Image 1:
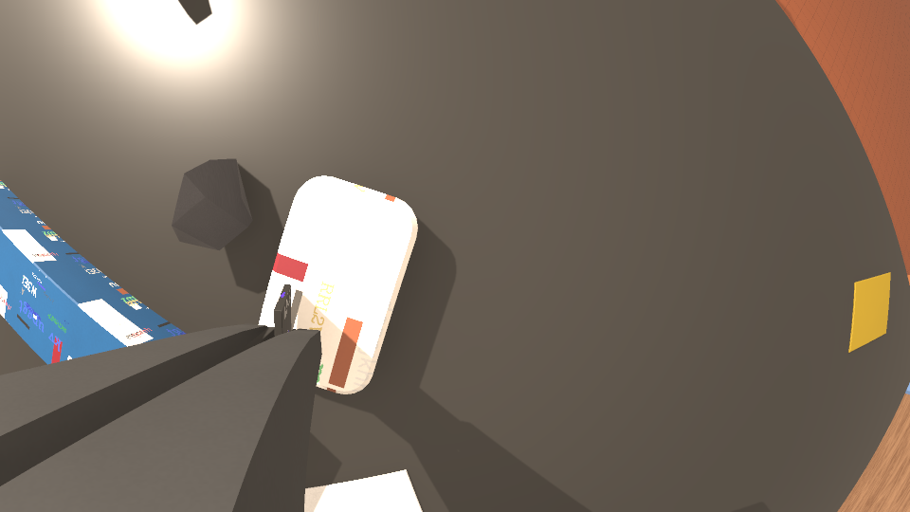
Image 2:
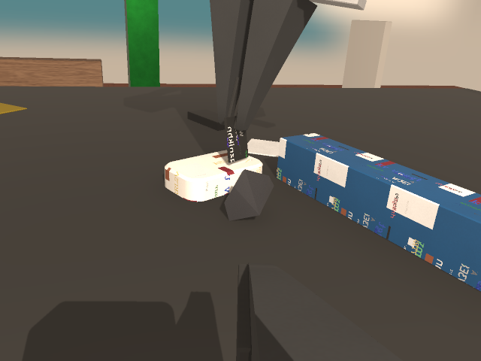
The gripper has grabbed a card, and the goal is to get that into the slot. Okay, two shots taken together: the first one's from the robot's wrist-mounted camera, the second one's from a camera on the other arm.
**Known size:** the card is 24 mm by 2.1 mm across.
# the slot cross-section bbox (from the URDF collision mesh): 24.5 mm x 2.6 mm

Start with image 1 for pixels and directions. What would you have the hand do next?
Swing the card's tail end 12.6° to the left and 5.1° toward the top of the picture, pivoting on its leading end. Twist it 15.4° clockwise, as seen from its tail end. Shift the card 2 mm toward the bottom of the picture. Then slide it straight in.
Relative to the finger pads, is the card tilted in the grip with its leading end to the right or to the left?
Left
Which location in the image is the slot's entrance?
[290, 325]
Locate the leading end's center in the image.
[288, 320]
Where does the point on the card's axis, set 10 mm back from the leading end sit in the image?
[285, 330]
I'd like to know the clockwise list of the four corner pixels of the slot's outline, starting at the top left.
[295, 289], [303, 291], [285, 359], [278, 357]
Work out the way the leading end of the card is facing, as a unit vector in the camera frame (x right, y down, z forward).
[-0.32, -0.13, 0.94]
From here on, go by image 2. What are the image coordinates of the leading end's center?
[238, 159]
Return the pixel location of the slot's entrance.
[240, 162]
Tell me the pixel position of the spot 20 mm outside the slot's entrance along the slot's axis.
[241, 136]
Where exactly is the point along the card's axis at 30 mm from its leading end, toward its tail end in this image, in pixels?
[234, 118]
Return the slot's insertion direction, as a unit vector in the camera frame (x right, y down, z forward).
[-0.05, 0.93, 0.37]
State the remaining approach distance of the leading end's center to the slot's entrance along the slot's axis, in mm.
3 mm
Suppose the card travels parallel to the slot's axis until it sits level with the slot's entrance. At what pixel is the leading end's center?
[238, 163]
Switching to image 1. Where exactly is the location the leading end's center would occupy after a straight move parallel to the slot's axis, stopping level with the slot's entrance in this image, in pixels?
[290, 319]
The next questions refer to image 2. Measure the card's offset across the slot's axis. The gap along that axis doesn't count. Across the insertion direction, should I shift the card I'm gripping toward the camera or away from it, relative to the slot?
I should shift it away from the camera.
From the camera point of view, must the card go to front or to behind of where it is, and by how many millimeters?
To behind, 2 mm
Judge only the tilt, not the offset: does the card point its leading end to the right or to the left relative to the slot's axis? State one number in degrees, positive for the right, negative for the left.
8.5
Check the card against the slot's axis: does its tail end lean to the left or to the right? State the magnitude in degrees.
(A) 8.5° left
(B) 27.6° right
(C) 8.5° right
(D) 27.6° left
A
